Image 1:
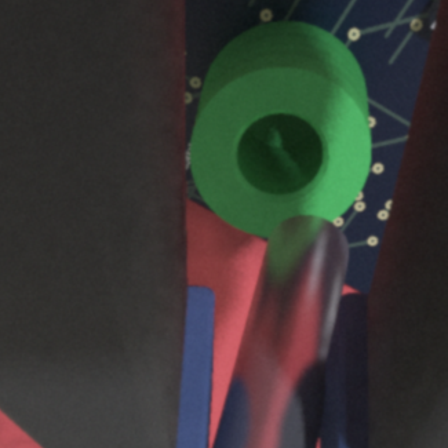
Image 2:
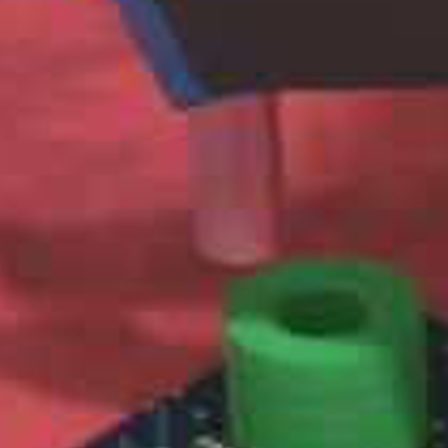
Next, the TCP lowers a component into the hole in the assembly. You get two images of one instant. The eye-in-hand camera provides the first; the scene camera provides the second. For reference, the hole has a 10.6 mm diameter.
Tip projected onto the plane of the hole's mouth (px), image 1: x=308, y=212
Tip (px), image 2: x=244, y=244
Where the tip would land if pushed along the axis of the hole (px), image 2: x=249, y=320
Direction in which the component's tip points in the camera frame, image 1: [0.21, -0.70, 0.69]
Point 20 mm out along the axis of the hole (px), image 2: x=312, y=146

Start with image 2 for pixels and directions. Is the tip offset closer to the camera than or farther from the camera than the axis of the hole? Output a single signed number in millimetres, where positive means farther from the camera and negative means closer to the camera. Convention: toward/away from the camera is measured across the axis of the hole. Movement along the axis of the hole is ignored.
-1.7
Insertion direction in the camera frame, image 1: [0.11, -0.67, 0.73]

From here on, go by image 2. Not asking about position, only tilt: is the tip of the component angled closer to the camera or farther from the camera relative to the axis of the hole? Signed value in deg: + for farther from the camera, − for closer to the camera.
-7

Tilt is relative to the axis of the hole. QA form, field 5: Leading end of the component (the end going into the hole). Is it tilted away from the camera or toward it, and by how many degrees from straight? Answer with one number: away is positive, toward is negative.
-7°
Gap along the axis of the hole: 9.6 mm
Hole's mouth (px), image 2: x=322, y=308
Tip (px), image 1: x=307, y=251
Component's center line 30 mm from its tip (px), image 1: x=271, y=418
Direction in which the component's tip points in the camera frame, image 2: [0.02, 0.79, 0.61]
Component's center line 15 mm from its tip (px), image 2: x=232, y=113
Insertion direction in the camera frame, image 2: [-0.01, 0.72, 0.69]
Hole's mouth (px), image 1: x=279, y=157

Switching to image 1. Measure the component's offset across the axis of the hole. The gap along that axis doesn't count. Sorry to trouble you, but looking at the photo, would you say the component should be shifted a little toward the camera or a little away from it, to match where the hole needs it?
toward

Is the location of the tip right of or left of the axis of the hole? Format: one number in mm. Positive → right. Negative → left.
3.8
